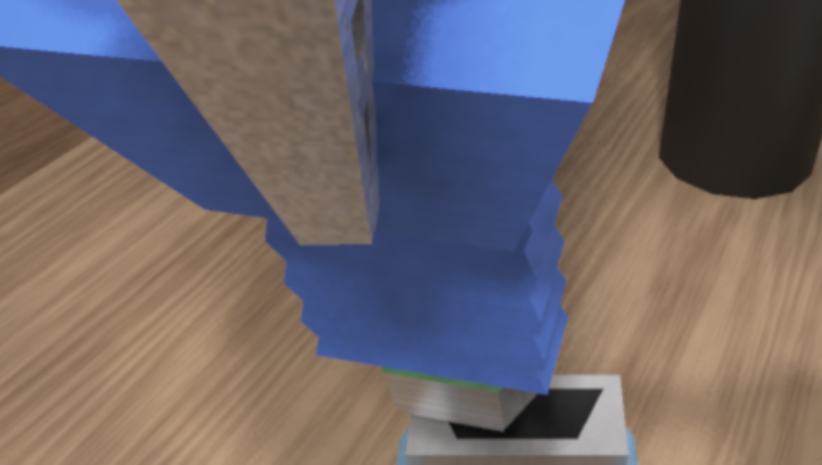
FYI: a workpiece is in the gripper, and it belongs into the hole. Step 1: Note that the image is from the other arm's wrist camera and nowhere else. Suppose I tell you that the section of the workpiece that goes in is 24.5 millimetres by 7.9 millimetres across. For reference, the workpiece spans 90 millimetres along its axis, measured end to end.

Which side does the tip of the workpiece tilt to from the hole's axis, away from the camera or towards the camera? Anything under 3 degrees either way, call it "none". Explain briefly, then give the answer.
If it were straight, the workpiece would be seen about 38° from end-on
It's seen about 34° from end-on
Its tail end leans 38 - 34 = 4° towards the camera, so its tip points away from the camera
Final answer: Away

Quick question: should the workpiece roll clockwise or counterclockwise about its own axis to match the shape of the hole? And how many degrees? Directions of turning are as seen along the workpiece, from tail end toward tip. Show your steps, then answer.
Across its tip, its midline runs from [390, 389] to [528, 413]
Matched to the hole, that would run from [386, 404] to [530, 398]
So it's rolled about 14° clockwise
Final answer: 14 degrees counterclockwise

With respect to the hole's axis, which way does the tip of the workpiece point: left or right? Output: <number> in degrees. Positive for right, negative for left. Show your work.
Tip at [458, 401]
50 mm back along its center line: [398, 150]
If it were straight, that would be at [435, 125]
The difference has a component of 36.9 px left
At about 9.1 px/mm, that's 36.9 / 9.1 = 4.1 mm
Its tail end leans asin(4.1 / 50) = 5° that way, so its tip points right
Final answer: 5

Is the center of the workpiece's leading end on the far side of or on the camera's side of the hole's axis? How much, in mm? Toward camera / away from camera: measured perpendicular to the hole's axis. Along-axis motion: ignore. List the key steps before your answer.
Tip at [458, 401], hole at [517, 413]
Gap along the axis ≈ 3.1 mm
Pushed straight in, it lands at [459, 413]
Its miss has a component of 2.6 px away from the camera
Scale that way ≈ 5.11 px/mm
Offset = 2.6 / 5.11 = 0.5 mm
Final answer: 0.5 mm to the far side

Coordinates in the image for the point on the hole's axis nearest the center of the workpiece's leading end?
[517, 401]
